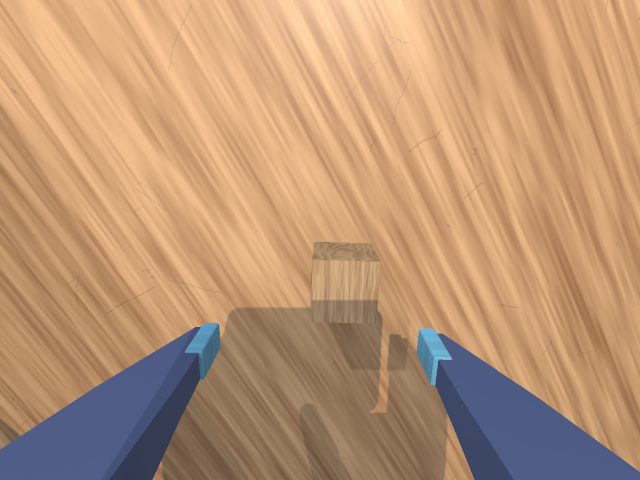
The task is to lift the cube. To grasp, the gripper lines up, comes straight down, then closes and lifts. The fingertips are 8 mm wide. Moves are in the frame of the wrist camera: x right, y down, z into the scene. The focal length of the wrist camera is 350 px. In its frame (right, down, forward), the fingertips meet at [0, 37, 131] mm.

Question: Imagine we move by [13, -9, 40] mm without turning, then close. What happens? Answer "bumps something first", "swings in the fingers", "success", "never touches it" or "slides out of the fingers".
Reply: success
